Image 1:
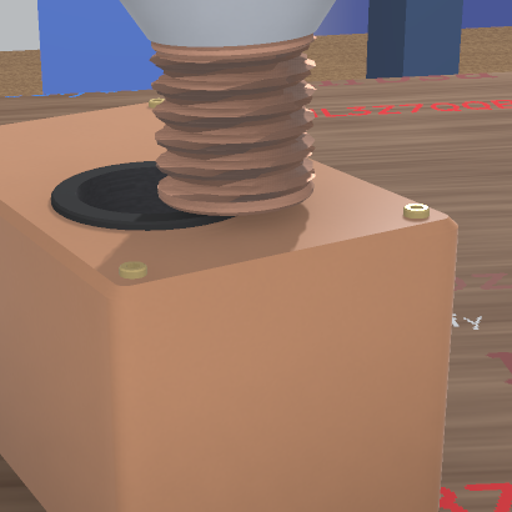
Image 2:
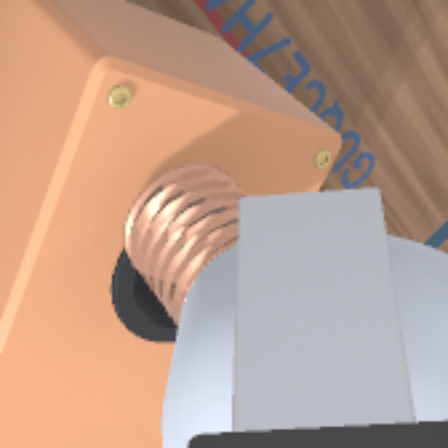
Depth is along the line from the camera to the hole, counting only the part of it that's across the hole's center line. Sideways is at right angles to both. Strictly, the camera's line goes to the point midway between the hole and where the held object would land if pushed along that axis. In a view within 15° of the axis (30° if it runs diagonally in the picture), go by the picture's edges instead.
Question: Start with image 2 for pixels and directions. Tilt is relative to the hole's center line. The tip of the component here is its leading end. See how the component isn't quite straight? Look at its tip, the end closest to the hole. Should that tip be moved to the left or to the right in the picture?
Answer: Left
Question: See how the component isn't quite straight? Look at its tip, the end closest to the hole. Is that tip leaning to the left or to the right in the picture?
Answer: Right
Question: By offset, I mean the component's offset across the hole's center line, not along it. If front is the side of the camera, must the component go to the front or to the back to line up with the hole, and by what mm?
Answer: To the back, 13.5 mm.
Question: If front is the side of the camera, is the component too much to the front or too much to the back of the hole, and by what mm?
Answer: Too much to the front, 13.5 mm.
